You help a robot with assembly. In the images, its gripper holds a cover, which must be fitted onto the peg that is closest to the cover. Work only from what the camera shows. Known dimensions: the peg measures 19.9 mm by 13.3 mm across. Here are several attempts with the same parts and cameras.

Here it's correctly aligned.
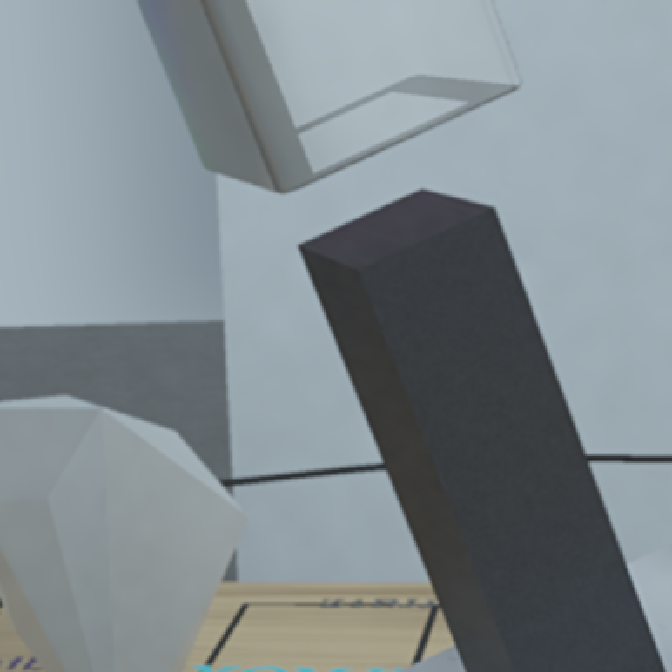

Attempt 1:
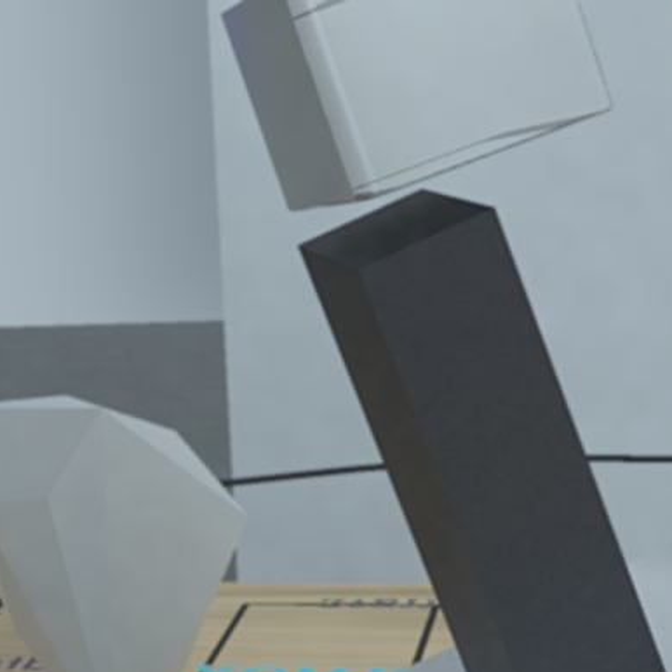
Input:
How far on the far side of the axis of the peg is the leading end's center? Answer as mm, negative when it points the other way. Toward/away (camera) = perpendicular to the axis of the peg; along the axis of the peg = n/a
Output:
-1.1

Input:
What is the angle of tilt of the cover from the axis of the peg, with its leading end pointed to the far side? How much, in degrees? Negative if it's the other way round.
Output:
-8
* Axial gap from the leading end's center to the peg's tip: 4.0 mm

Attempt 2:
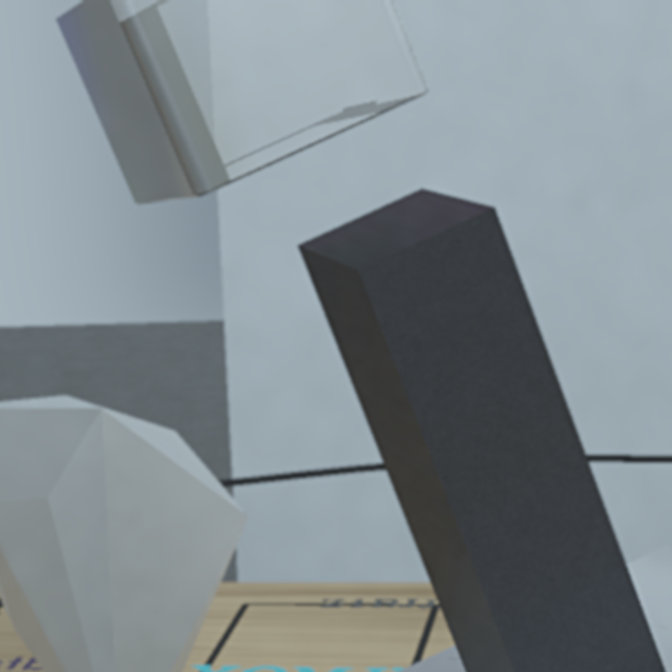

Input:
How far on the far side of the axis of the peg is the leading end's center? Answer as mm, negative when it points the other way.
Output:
+6.7

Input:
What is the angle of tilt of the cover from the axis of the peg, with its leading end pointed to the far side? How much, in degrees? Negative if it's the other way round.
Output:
-6
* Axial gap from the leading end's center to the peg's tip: 9.4 mm

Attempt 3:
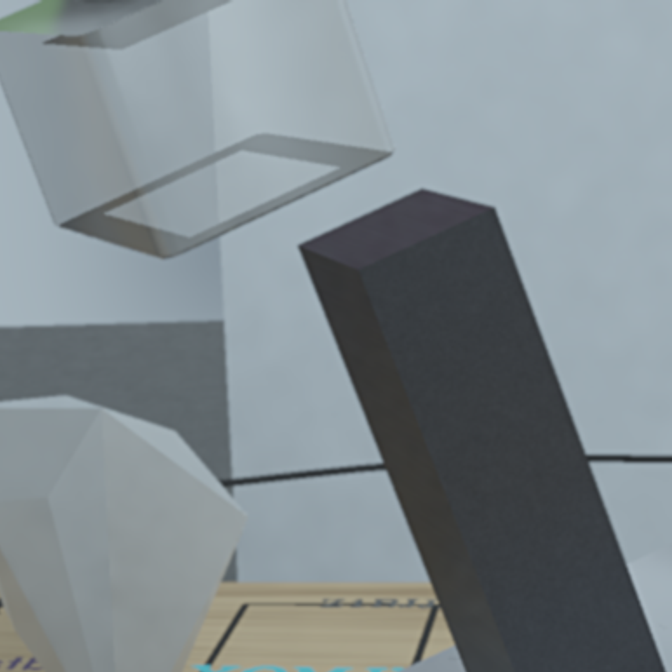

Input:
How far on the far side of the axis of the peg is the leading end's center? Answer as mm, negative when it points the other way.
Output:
-3.5

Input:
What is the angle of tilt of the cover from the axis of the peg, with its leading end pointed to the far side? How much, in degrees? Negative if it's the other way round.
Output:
+3
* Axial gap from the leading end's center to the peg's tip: 9.7 mm

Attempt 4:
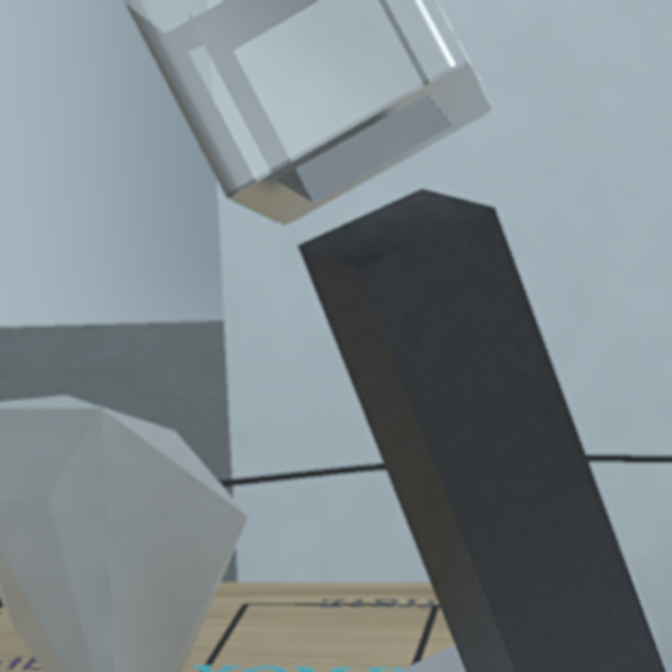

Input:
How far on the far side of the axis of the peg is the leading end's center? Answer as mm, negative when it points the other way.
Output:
-0.1

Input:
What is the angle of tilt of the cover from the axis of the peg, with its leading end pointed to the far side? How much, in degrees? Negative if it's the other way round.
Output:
-20
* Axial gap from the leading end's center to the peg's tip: 7.3 mm

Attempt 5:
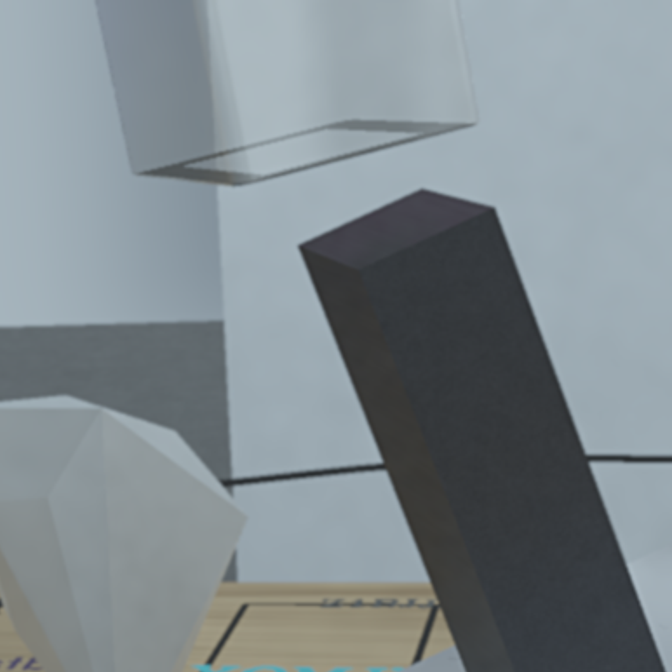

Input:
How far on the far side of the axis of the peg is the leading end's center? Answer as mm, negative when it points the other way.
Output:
-1.7

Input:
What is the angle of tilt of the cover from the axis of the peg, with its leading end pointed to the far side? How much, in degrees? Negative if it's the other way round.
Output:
-3
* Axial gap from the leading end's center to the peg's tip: 10.1 mm

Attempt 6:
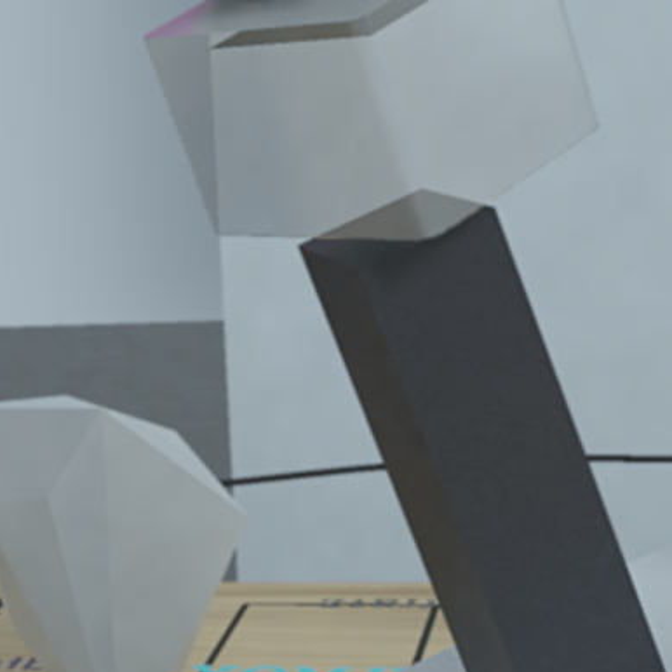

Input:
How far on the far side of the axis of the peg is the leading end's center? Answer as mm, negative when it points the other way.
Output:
+0.3

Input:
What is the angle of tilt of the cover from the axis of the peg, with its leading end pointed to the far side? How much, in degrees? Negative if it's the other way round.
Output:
+6
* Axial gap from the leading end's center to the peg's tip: 3.5 mm
